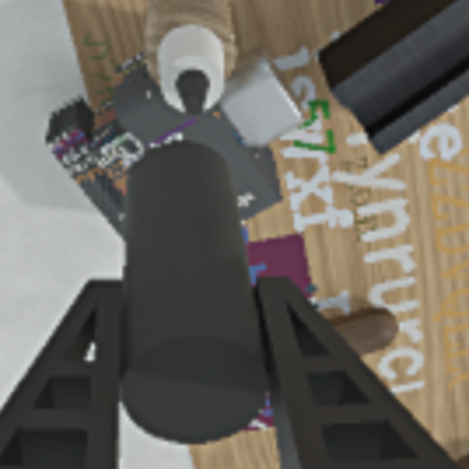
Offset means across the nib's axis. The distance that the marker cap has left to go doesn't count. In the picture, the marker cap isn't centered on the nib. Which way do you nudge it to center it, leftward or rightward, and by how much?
Rightward, 3.4 mm

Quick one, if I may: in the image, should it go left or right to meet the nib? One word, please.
right

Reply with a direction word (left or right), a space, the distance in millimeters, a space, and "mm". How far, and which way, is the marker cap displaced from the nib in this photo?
left 3.4 mm

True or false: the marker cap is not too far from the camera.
True

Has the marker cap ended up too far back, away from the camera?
No

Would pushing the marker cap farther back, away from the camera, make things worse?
No
